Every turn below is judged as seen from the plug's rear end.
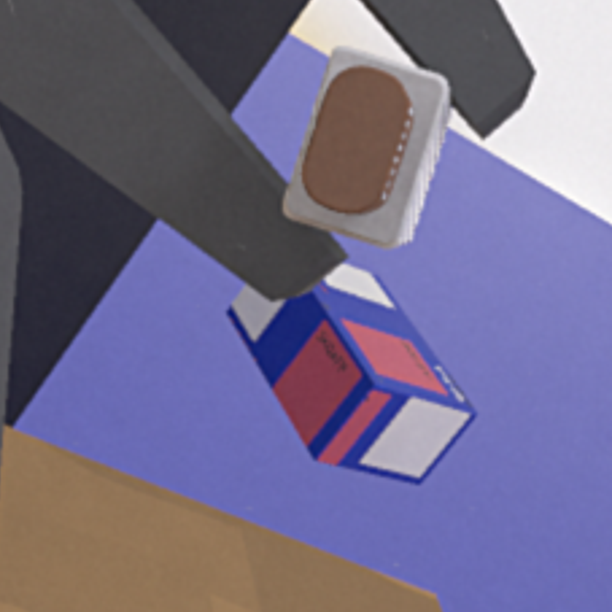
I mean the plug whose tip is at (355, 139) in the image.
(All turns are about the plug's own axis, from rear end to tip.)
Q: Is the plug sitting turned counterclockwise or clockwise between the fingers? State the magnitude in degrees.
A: 31.4° clockwise

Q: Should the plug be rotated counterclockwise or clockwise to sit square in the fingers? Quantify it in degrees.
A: 31.4° counterclockwise
